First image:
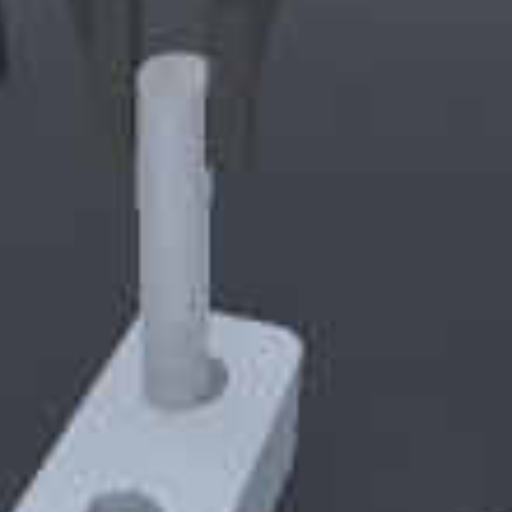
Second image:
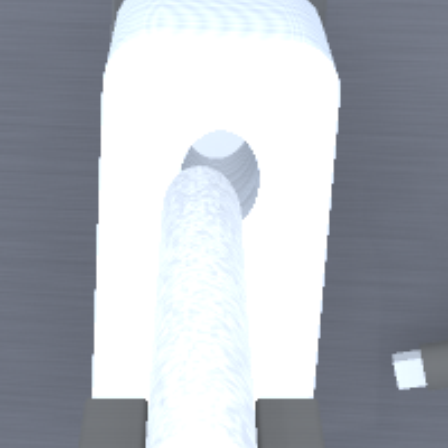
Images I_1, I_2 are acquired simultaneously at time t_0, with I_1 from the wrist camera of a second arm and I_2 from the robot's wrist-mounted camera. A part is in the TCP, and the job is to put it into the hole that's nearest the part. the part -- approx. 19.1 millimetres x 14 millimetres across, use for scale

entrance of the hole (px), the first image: (195, 380)
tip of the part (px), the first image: (175, 385)
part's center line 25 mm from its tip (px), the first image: (174, 292)
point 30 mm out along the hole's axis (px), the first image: (196, 269)
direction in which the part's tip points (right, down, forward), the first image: [-0.04, 0.84, 0.54]
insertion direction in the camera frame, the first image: [-0.04, 0.84, 0.54]
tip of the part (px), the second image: (201, 216)
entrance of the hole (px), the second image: (219, 181)
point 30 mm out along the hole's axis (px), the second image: (222, 263)
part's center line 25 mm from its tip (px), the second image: (201, 287)
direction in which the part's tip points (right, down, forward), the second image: [0.00, -0.27, 0.96]
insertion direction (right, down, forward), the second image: [0.00, -0.27, 0.96]
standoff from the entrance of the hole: 2.2 mm
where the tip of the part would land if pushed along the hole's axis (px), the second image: (201, 210)
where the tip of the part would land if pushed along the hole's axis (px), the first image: (175, 393)
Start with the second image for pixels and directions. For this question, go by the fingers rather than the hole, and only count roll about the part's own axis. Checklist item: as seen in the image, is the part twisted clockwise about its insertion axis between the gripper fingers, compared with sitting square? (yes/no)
No
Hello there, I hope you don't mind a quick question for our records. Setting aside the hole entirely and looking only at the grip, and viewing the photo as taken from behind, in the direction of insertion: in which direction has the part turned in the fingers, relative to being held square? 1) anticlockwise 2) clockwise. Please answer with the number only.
1
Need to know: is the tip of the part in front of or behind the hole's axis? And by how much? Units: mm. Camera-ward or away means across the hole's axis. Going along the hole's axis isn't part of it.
5.6 mm behind
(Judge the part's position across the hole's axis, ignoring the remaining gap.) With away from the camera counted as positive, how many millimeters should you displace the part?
-5.6 mm
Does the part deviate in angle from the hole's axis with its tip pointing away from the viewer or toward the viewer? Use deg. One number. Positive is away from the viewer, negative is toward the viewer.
0
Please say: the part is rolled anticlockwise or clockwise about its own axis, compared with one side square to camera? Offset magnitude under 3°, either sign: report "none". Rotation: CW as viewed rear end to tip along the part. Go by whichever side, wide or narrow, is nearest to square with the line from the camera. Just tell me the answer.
anticlockwise
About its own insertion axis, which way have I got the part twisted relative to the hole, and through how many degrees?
Counterclockwise, through 7 degrees.
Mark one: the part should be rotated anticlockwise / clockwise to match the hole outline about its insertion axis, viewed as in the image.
clockwise
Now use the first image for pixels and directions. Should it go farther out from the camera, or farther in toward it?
Farther out from the camera, 4.6 mm.
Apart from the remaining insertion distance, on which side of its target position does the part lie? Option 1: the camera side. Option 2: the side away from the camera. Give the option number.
1
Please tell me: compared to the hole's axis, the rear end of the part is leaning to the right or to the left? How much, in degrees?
0°
